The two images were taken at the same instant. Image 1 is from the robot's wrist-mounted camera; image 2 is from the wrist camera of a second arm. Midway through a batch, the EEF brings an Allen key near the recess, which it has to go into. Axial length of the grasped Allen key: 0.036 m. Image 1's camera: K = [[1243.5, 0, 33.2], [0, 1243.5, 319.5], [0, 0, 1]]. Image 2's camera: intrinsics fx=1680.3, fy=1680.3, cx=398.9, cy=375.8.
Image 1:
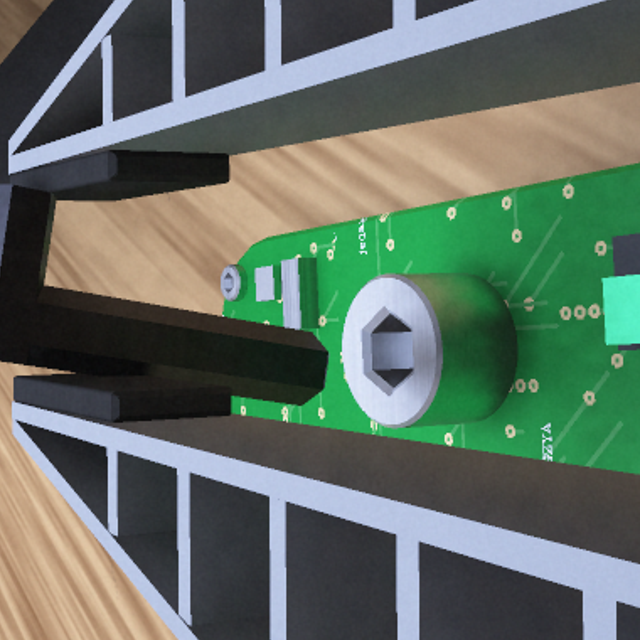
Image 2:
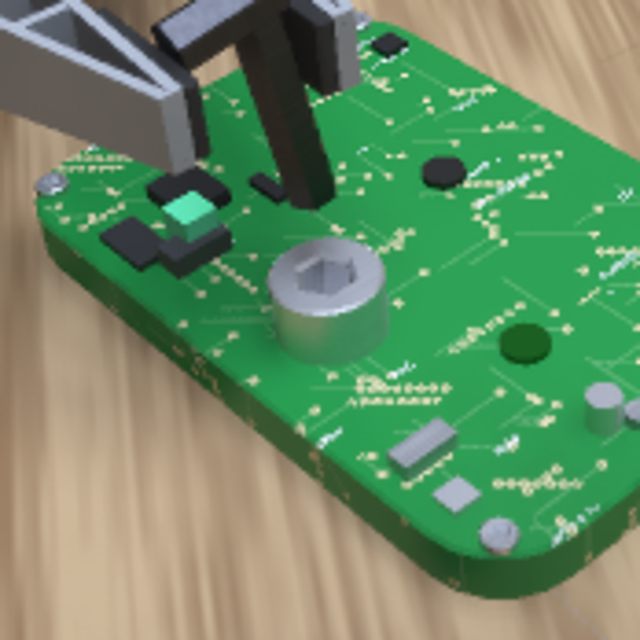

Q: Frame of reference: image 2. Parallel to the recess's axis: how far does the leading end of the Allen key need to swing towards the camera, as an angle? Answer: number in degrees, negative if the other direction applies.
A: 6
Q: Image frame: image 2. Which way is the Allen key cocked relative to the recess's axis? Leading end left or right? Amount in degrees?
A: right, 8°
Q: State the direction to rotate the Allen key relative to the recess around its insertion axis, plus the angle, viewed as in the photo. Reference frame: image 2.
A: counterclockwise, 4°
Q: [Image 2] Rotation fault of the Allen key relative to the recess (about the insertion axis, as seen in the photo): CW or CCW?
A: CW
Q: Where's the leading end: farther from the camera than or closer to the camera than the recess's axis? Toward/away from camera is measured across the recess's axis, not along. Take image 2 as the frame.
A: farther
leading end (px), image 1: [310, 369]
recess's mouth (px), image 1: [386, 351]
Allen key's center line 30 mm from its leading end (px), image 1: [21, 322]
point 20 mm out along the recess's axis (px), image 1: [214, 357]
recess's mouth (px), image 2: [325, 273]
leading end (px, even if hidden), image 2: [313, 194]
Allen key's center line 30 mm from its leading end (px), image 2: [252, 12]
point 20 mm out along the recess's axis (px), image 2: [309, 151]
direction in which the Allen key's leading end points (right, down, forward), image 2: [0.20, 0.62, 0.76]
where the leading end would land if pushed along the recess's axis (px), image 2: [322, 259]
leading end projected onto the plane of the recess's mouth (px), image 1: [403, 365]
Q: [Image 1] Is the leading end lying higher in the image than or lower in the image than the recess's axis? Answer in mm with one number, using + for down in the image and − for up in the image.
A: 1
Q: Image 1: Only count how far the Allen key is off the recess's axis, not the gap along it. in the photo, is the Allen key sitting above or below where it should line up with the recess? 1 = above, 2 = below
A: 2
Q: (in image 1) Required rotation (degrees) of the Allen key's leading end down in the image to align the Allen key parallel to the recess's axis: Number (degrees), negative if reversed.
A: -10
